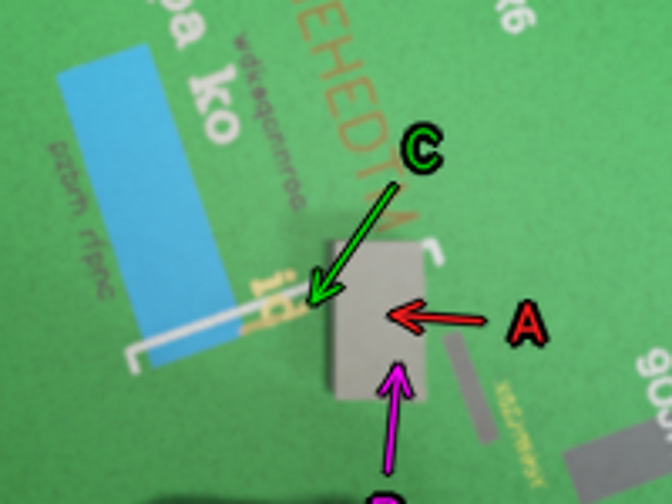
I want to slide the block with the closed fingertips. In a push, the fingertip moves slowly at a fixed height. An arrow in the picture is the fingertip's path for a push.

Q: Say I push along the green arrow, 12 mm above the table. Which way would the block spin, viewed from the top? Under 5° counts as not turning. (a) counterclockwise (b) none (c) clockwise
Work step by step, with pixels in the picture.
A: The push goes from (393, 186) to (313, 301).
In the picture, it goes mostly down.
The center of mass is at (374, 315).
The push's line passes left of the center of mass.
Pushing down, left of the center of mass, turns it counterclockwise.
Answer: a
